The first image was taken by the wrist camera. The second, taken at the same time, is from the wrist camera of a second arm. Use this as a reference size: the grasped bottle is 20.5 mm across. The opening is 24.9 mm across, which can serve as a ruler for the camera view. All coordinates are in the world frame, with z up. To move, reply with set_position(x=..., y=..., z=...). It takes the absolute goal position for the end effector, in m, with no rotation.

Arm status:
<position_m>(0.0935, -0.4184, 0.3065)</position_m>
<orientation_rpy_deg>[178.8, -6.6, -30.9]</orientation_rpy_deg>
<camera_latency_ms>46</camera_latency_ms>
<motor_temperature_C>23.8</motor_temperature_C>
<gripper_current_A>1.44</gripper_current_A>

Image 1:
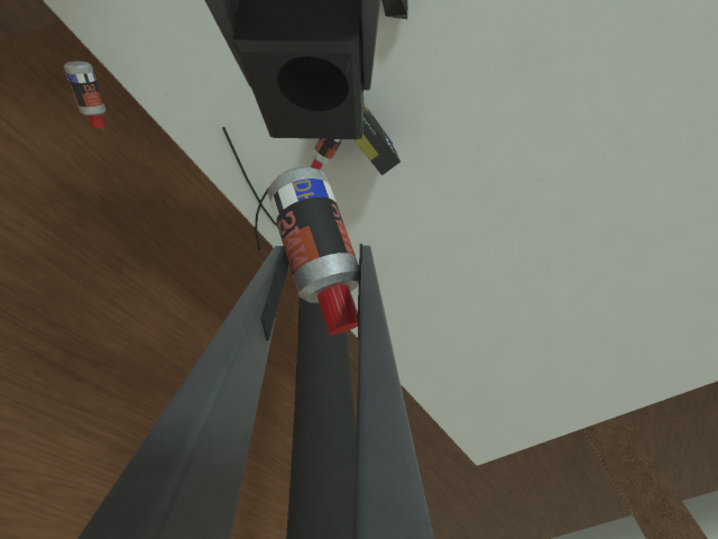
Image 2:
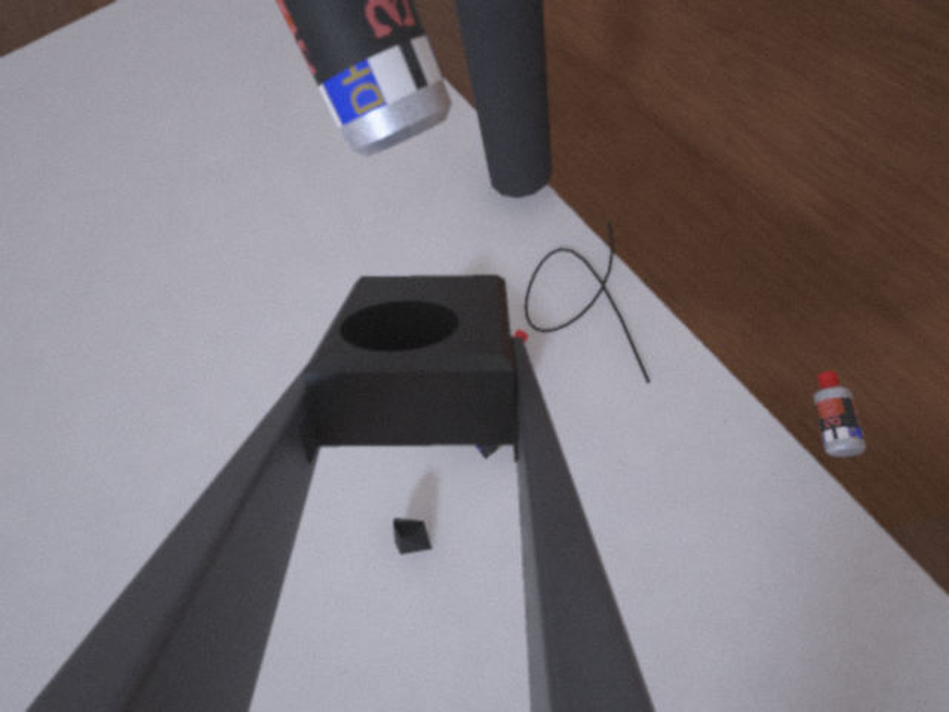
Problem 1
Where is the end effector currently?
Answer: (0.0935, -0.4184, 0.3065)

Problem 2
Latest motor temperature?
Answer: 23.8 C
